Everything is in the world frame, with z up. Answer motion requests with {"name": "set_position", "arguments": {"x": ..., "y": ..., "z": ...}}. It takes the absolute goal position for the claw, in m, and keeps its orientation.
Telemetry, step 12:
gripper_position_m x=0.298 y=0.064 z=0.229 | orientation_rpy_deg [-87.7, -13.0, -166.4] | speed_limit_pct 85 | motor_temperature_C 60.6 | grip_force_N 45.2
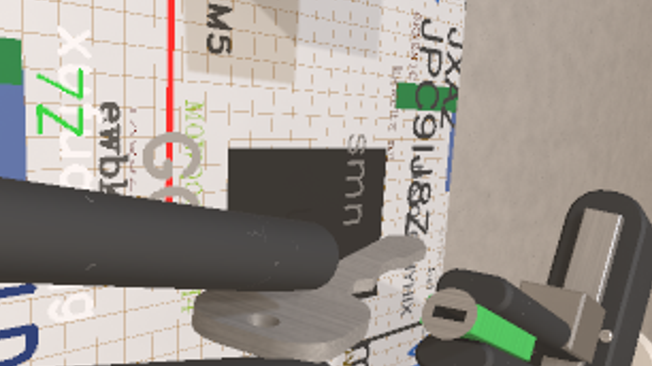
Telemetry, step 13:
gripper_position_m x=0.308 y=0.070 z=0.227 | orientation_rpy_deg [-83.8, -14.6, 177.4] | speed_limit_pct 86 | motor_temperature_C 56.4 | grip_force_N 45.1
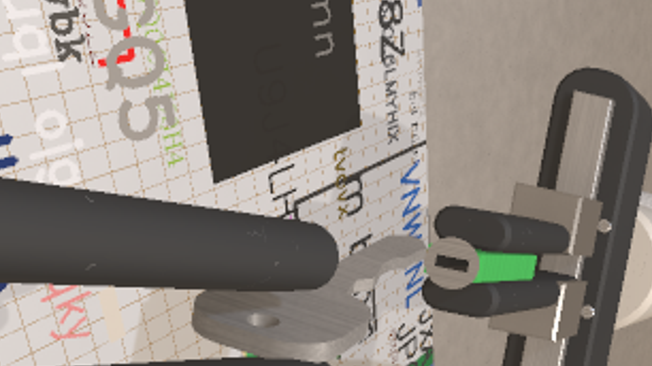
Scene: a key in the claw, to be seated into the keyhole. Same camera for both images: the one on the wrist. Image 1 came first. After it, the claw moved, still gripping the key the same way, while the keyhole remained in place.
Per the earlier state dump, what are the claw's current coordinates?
x=0.308 y=0.070 z=0.227
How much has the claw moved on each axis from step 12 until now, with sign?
x=0.010 y=0.006 z=-0.002
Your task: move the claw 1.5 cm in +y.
{"name": "set_position", "arguments": {"x": 0.308, "y": 0.085, "z": 0.227}}
